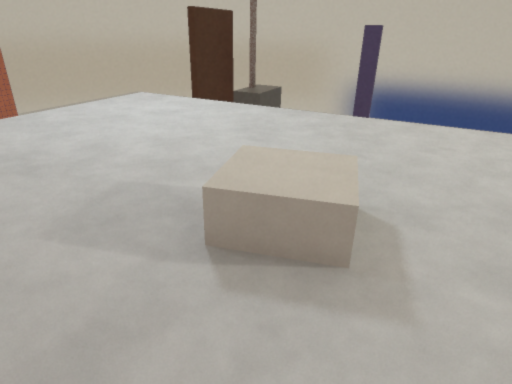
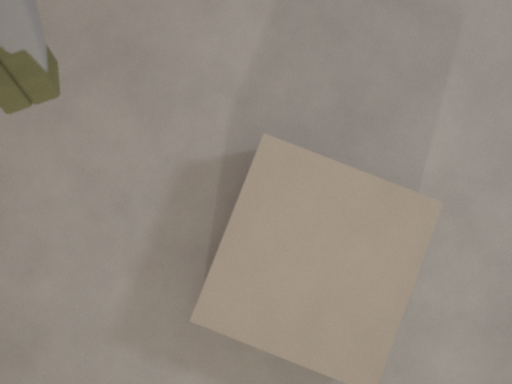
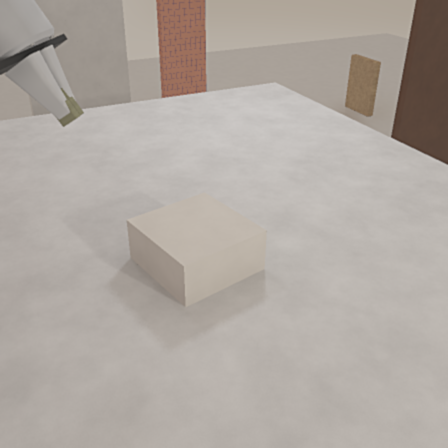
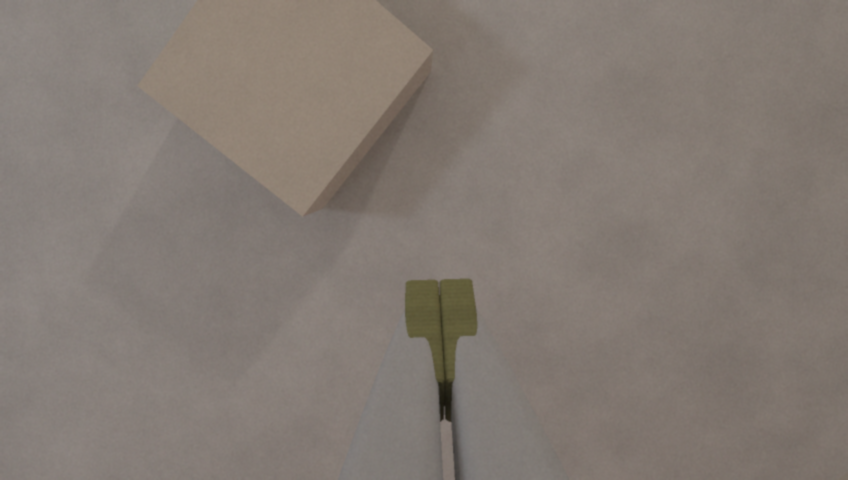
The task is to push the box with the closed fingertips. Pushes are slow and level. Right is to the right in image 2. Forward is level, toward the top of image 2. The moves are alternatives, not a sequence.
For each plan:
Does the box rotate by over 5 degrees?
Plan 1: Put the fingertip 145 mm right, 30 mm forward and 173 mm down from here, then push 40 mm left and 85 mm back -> No.
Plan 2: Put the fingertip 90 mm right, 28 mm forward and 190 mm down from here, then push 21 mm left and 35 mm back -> Yes.
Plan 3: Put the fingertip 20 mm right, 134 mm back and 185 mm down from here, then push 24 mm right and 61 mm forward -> Yes.
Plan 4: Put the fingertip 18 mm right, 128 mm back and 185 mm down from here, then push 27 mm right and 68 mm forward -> Yes.
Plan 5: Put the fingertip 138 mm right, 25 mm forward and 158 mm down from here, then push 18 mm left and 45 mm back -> No.
